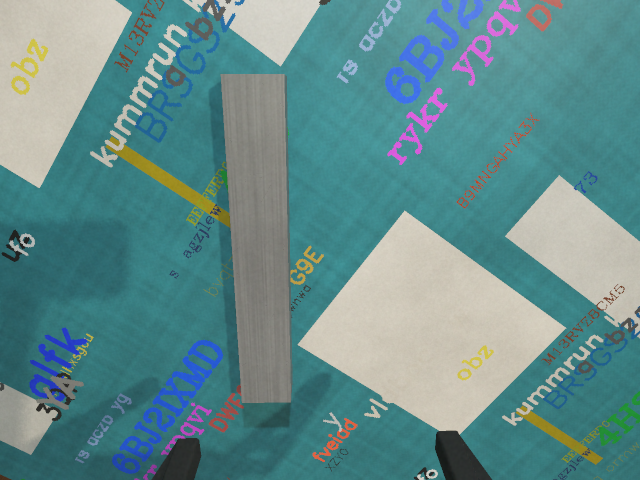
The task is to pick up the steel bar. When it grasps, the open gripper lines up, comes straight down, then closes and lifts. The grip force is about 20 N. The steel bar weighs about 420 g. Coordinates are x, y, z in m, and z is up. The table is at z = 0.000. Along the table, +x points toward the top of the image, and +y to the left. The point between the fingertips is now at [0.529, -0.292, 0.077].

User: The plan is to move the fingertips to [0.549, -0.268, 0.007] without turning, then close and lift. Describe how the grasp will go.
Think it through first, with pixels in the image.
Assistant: Open fingertips: [180, 290] and [343, 286]
Their height above the table: 0.007 m
Way in: clear.
The fingers overlap it by 0.010 m from their tips.
Width at the pads: 0.022 m
Once gripped, the pads press on it head-on.
Weight: about 420 g
Center of mass: [262, 252], 0.018 m horizontally from the middle of where it's gripped
The pads can hold that.
Answer: It's held firmly, and lifts cleanly.

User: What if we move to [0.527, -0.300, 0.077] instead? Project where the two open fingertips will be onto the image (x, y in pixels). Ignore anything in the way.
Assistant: [229, 451] and [462, 444]

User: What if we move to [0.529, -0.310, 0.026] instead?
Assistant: [274, 353] and [446, 348]
